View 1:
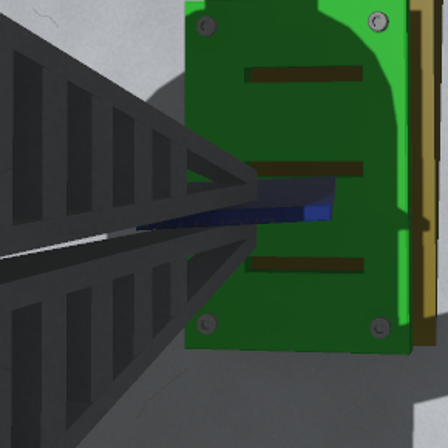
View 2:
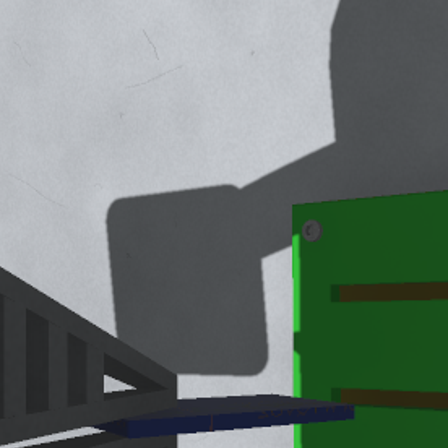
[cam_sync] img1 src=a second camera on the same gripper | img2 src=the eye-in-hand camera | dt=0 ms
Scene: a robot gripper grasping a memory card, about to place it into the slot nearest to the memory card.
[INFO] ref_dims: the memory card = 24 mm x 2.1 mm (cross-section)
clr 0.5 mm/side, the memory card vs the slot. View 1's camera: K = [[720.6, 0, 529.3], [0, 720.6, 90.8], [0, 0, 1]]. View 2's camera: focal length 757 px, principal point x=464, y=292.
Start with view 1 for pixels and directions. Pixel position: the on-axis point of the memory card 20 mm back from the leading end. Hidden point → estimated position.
x=249, y=203
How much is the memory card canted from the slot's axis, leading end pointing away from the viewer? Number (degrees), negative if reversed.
+20
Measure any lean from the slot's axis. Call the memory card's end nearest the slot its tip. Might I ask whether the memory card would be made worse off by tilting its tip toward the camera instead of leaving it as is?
No
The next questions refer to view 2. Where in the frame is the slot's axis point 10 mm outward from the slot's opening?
x=356, y=405
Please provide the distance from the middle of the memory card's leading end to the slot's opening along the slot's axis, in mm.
19.6 mm
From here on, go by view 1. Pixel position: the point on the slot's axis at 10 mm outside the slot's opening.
x=279, y=173
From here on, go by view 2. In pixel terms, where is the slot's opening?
x=388, y=399
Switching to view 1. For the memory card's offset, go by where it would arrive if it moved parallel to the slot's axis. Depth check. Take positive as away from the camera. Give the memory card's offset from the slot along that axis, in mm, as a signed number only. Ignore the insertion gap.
-1.6
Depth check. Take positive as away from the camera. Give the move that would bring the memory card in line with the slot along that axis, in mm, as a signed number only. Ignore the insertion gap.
+1.6
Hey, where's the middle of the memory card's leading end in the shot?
x=264, y=184
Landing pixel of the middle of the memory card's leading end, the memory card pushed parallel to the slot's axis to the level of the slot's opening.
x=311, y=174
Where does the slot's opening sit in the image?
x=302, y=169
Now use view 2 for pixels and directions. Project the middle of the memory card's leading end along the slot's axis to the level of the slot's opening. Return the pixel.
x=379, y=392
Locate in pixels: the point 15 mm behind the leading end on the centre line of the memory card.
x=220, y=411
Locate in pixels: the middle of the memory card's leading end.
x=311, y=405
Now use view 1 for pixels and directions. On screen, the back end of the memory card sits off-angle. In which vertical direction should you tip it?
Up
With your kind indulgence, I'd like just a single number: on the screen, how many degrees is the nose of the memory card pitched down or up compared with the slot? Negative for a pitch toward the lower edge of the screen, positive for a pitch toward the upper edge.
+6°
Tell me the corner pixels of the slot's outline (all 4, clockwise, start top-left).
x=243, y=161, x=362, y=161, x=362, y=177, x=243, y=177
